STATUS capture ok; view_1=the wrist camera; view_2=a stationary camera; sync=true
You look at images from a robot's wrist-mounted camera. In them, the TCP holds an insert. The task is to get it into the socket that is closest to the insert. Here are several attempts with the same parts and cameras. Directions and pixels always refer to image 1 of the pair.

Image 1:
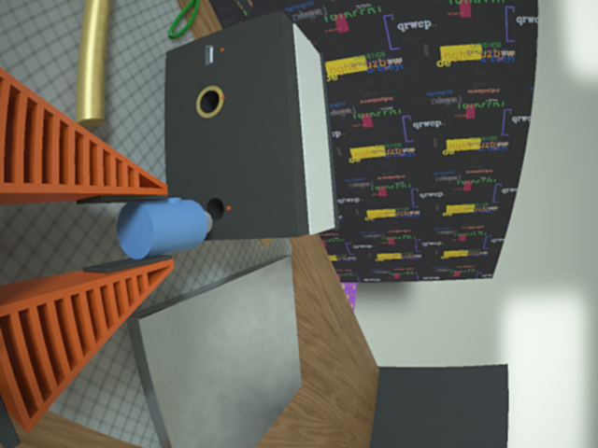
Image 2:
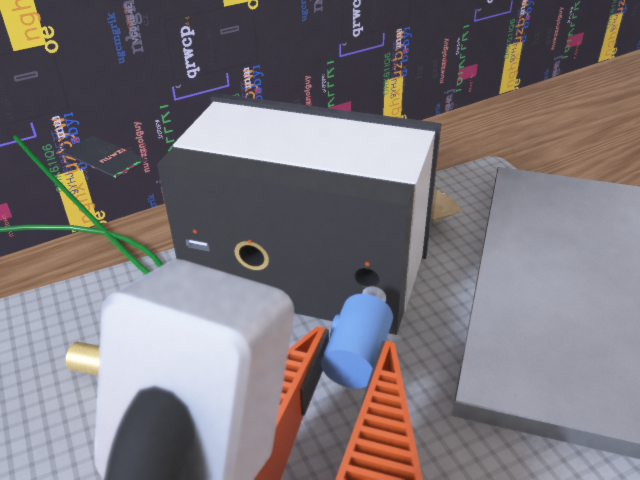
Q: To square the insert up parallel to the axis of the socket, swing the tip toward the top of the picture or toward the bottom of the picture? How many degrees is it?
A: 0.0 degrees

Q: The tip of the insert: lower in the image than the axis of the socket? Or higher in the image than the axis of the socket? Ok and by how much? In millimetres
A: 6.2 mm lower

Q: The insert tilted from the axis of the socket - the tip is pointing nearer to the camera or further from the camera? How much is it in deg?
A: 0.0 degrees

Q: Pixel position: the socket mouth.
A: (214, 209)

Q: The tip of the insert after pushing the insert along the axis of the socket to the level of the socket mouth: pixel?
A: (215, 221)

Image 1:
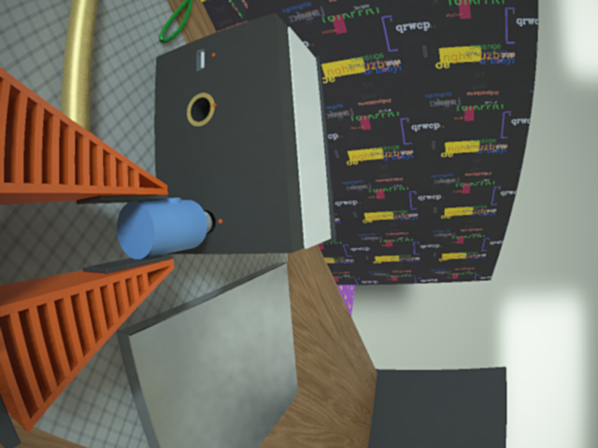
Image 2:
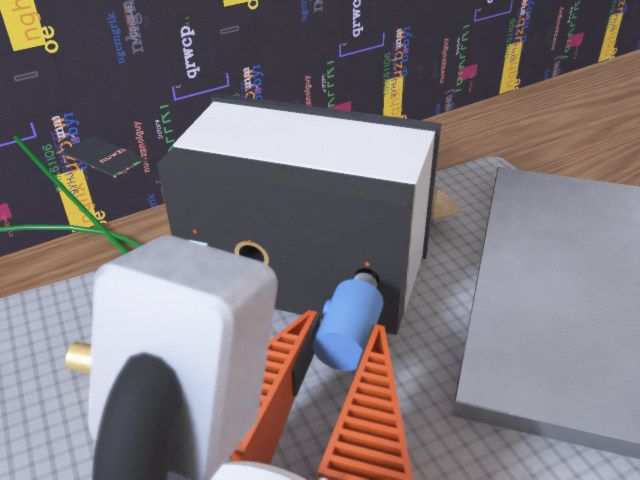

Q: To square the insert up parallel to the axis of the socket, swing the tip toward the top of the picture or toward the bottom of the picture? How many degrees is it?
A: 0.0 degrees

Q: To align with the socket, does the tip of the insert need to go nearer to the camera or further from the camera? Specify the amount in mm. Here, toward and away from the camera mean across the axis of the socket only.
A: 0.2 mm nearer

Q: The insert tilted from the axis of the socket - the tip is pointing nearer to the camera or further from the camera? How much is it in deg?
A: 0.4 degrees further

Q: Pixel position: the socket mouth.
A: (206, 222)

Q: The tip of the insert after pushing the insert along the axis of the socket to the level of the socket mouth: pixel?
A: (205, 222)

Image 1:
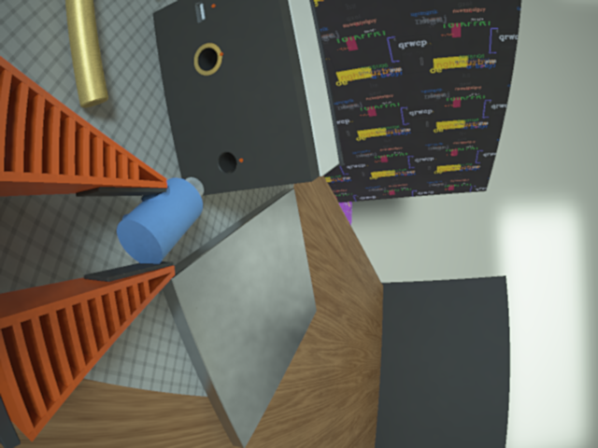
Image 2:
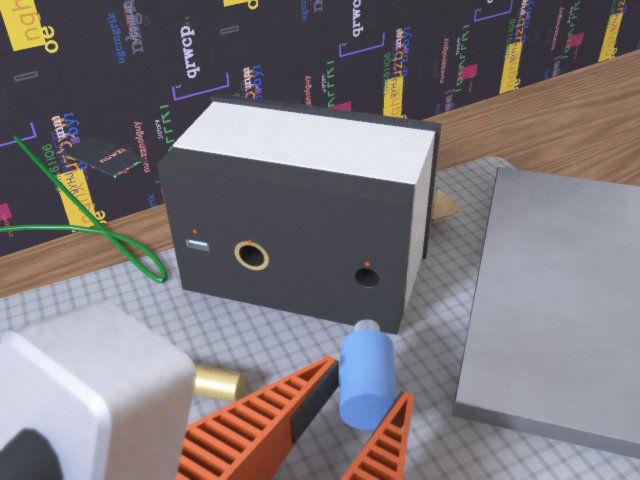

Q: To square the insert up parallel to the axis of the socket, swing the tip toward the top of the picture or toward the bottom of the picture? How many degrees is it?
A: 15.1 degrees down

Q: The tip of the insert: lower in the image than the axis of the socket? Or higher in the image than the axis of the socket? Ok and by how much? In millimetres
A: 6.0 mm lower

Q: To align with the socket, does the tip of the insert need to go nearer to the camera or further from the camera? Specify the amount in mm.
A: 6.3 mm nearer

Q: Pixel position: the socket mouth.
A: (227, 162)

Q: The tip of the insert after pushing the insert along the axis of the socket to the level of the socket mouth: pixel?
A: (221, 176)

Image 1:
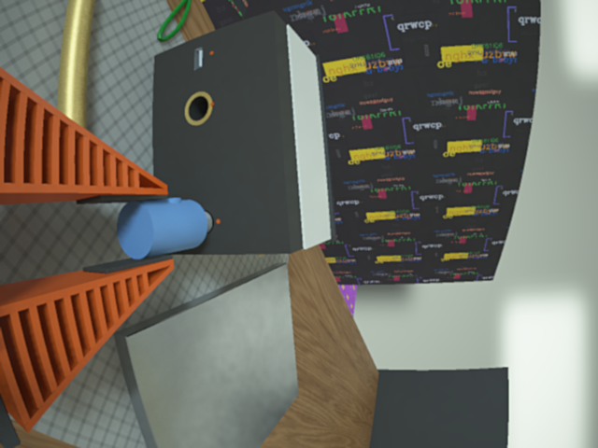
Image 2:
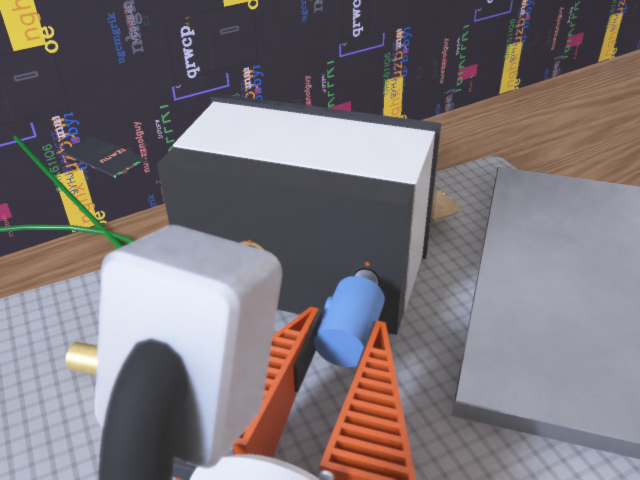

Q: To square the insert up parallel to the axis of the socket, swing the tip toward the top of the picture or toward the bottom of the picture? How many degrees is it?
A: 0.0 degrees

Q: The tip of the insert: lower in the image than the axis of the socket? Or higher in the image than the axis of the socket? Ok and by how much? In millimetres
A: 0.0 mm

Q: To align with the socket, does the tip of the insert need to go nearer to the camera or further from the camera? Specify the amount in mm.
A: 0.0 mm

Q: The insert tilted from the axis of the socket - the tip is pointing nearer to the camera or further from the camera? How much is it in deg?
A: 0.0 degrees

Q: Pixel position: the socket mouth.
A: (203, 222)

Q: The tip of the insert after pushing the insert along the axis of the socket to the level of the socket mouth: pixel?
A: (203, 222)
